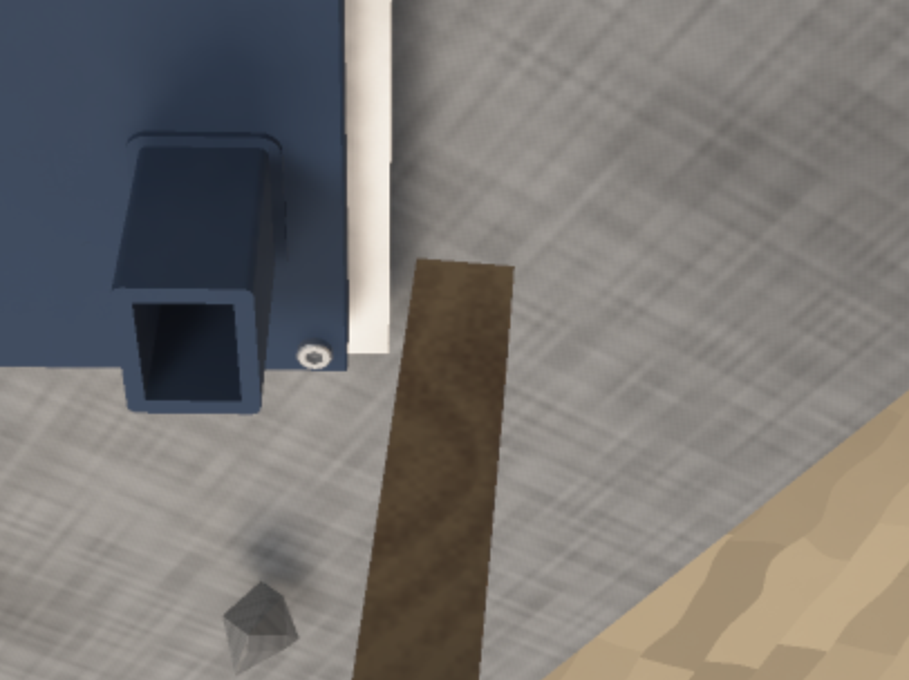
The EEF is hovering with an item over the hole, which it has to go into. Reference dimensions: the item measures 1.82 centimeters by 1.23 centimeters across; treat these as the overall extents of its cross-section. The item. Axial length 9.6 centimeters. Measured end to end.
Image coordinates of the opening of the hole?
[188, 353]
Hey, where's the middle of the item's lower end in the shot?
[463, 313]
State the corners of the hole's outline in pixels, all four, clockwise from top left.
[131, 302], [233, 304], [241, 401], [145, 400]
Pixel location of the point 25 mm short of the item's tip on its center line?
[445, 461]
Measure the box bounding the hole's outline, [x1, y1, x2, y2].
[131, 302, 241, 401]
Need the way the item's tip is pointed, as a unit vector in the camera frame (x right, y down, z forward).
[0.10, -0.67, 0.73]
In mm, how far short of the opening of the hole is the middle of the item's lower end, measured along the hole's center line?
14 mm
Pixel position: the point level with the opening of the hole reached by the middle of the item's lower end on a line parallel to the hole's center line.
[461, 239]
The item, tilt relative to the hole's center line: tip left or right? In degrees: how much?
6 deg right
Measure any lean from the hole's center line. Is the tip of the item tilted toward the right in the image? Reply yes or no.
yes
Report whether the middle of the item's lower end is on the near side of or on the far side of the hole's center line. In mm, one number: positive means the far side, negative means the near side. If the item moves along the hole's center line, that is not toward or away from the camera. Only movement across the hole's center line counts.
-26
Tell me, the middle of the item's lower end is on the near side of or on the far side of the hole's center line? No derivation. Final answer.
near side
